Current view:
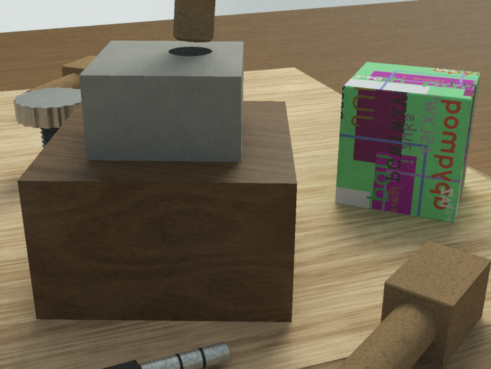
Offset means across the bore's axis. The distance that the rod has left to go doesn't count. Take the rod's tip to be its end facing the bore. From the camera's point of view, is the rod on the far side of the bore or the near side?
The far side
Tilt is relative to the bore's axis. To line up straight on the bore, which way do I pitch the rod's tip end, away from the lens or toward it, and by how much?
Away from the lens, 4.3°
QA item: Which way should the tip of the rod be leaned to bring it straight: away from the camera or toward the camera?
The tip should be leaned 4.3° away from the camera.
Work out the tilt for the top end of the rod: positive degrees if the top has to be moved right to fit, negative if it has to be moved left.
-4.3°
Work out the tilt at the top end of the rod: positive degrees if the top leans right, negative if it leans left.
+4.3°
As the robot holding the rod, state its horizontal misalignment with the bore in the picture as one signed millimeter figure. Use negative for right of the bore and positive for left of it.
-1.2 mm
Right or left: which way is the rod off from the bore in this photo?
It's off to the right.
